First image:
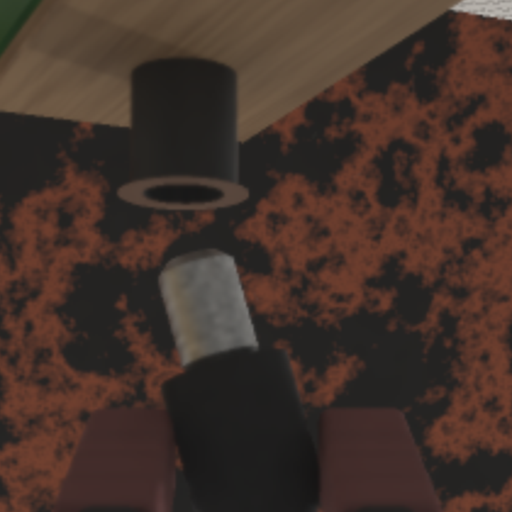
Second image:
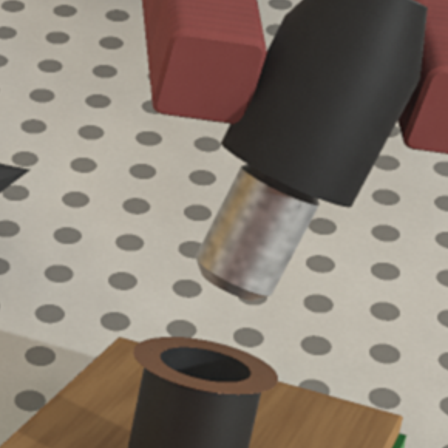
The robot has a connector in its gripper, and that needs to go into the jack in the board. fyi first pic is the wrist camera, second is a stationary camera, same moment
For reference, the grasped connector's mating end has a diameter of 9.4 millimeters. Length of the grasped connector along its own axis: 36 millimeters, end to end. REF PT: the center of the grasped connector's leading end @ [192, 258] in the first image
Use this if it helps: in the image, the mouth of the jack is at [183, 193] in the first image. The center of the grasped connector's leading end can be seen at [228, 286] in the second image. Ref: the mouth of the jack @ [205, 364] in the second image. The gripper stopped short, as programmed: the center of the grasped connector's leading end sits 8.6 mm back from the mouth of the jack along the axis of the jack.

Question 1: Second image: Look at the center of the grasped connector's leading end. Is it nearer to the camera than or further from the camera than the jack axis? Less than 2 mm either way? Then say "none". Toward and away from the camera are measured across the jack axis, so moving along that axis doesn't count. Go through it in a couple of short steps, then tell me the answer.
The second image: leading end at [228, 286], jack at [205, 364]
The first image: leading end at [192, 258], jack at [183, 193]
Let g be the gap along the axis, d the offset away from the second image's camera, and s the offset to the right in the second image
s ≈ 0.6 mm
In the second image it looks 9.0 mm out along the axis: 0.94 g + 0.34 d = 9.0
In the first image it looks 7.7 mm out along the axis: 0.97 g - 0.24 d + 0.05 s = 7.7
Solving: g = 8.6 mm, d = 2.7 mm
Answer: Further
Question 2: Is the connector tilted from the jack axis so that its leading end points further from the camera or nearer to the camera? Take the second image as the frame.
Nearer
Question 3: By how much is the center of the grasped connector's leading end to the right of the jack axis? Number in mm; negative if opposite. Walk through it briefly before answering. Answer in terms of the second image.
Leading end at [228, 286], jack at [205, 364]
Gap along the axis ≈ 8.6 mm
Pushed straight in, it lands at [212, 357]
Its miss has a component of 5.6 px to the right
Scale that way ≈ 9.06 px/mm
Offset = 5.6 / 9.06 = 0.6 mm
Answer: 0.6
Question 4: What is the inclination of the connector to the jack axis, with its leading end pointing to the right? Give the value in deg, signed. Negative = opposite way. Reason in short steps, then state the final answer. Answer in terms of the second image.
Leading end at [228, 286]
30 mm back along its center line: [355, 39]
If it were straight, that would be at [285, 20]
The difference has a component of 73.8 px to the right
At about 9.61 px/mm, that's 73.8 / 9.61 = 7.7 mm
Its tail end leans asin(7.7 / 30) = 15° that way, so its leading end points to the left
Answer: -15
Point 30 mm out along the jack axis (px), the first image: [182, 436]
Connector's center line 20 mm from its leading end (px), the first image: [237, 417]
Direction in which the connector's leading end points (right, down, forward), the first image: [-0.27, -0.95, 0.13]
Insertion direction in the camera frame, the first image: [0.00, -0.99, 0.10]
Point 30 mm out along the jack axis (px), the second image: [261, 103]
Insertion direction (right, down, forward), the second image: [-0.14, 0.93, 0.34]
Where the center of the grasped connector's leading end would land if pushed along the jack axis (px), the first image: [192, 188]
